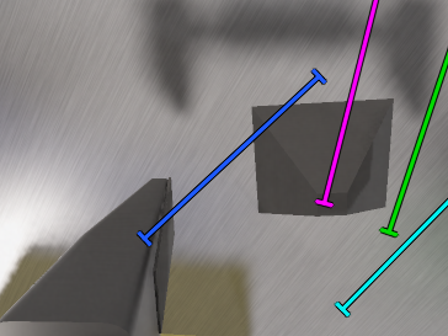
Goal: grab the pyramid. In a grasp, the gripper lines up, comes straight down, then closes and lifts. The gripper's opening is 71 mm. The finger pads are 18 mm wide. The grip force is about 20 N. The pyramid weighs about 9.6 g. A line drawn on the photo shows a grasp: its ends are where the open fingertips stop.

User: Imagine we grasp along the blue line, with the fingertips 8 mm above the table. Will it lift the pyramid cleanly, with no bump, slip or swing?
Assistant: No
